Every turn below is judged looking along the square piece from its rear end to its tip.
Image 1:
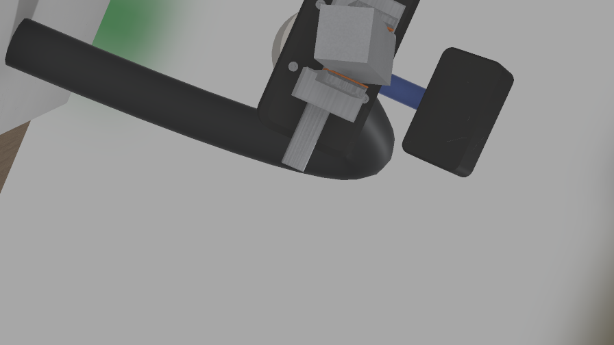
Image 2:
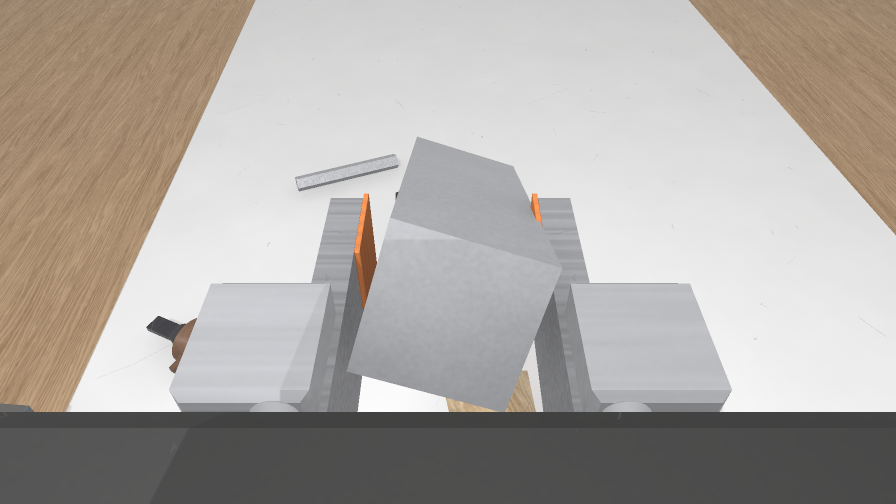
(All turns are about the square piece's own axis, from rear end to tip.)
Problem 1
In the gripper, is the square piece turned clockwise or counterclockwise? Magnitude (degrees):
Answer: 17° clockwise
